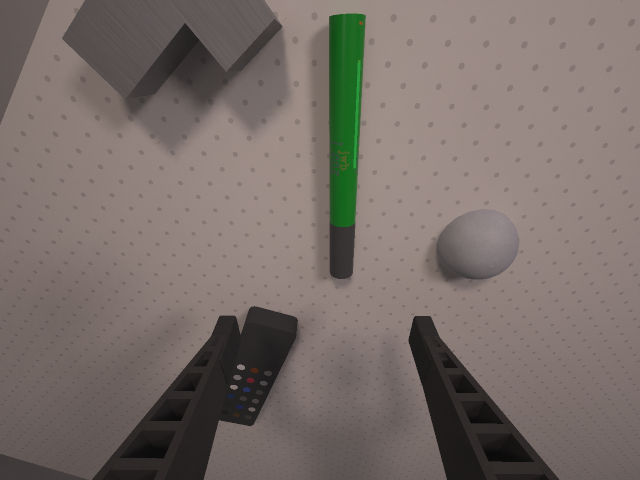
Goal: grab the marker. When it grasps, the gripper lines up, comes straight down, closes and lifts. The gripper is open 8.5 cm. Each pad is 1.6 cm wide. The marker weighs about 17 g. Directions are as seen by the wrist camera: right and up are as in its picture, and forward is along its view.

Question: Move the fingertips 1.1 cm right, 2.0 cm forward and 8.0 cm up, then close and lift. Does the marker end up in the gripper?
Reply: Yes

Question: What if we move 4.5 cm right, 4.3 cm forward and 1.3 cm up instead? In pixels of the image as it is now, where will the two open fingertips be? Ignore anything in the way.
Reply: (326, 287) and (457, 287)

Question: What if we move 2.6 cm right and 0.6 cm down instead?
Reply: (291, 339) and (463, 340)

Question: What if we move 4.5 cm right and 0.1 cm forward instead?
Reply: (329, 327) and (499, 327)

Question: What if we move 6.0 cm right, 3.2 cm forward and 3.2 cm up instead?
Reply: (352, 260) and (493, 259)

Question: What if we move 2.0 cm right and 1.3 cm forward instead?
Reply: (282, 320) and (439, 321)

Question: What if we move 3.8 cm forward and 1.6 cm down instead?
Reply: (256, 334) and (391, 335)

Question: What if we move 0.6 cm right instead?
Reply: (251, 328) and (422, 328)

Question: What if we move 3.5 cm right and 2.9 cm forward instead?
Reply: (311, 313) and (454, 313)
